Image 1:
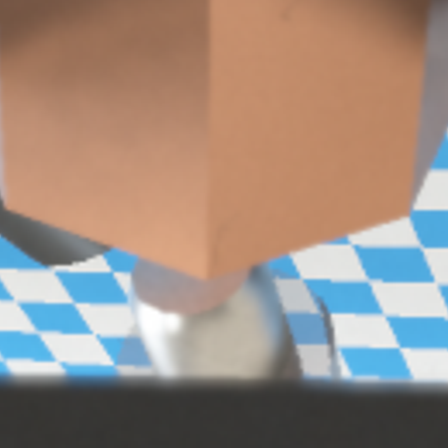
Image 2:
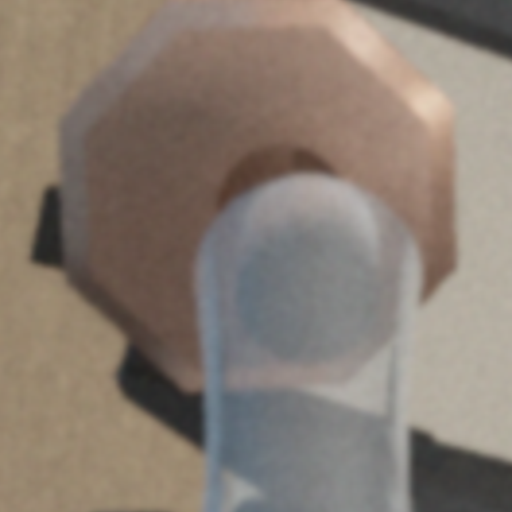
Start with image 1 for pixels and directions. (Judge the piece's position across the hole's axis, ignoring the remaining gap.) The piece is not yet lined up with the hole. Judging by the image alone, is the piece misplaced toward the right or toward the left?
Toward the left
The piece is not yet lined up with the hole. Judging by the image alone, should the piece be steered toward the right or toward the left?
Toward the right
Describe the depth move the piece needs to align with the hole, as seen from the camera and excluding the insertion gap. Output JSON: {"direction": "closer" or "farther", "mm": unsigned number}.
{"direction": "farther", "mm": 1}
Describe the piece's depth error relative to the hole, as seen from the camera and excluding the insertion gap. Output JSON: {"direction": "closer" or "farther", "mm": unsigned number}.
{"direction": "closer", "mm": 1}
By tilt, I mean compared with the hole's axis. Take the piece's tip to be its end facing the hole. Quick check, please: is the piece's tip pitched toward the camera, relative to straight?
No
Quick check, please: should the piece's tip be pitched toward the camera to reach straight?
Yes
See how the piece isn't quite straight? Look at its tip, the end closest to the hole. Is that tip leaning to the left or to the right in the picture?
Left
